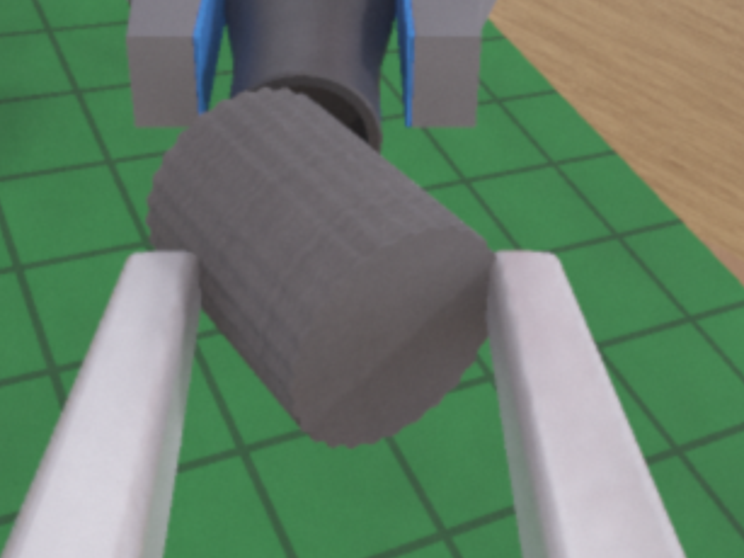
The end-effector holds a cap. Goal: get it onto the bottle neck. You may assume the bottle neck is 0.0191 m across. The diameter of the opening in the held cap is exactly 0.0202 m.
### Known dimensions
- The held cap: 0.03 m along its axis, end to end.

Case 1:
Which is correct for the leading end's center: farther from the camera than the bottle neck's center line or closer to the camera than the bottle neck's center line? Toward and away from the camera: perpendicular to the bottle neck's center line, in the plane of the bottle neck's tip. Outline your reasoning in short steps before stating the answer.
Leading end at (245, 186), bottle neck at (302, 141)
Gap along the axis ≈ 8.8 mm
Pushed straight on, it lands at (250, 142)
Its miss has a component of 5.7 px farther from the camera
Scale that way ≈ 6.98 px/mm
Offset = 5.7 / 6.98 = 0.8 mm
=> farther
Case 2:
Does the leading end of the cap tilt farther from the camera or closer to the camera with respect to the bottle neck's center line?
farther
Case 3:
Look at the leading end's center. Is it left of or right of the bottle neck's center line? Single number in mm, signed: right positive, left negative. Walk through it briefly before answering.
Leading end at (245, 186), bottle neck at (302, 141)
Gap along the axis ≈ 8.8 mm
Pushed straight on, it lands at (250, 142)
Its miss has a component of 51.9 px left
Scale that way ≈ 8.38 px/mm
Offset = 51.9 / 8.38 = 6.2 mm
=> -6.2
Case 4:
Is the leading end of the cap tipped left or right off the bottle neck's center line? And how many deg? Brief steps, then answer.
Leading end at (245, 186)
20 mm back along its center line: (344, 283)
If it were straight, that would be at (230, 307)
The difference has a component of 112.2 px right
At about 10.12 px/mm, that's 112.2 / 10.12 = 11.1 mm
Its rear end leans asin(11.1 / 20) = 34° that way, so its leading end points left
=> 34° left
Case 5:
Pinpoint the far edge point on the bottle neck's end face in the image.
(296, 205)
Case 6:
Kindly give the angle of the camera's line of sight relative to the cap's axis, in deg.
44
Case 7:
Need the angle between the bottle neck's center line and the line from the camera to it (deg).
34
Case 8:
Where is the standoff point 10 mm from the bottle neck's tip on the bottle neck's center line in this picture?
(300, 191)
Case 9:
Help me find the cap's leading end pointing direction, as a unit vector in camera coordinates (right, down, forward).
[-0.56, -0.40, 0.73]
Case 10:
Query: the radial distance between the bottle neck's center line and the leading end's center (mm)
6.2
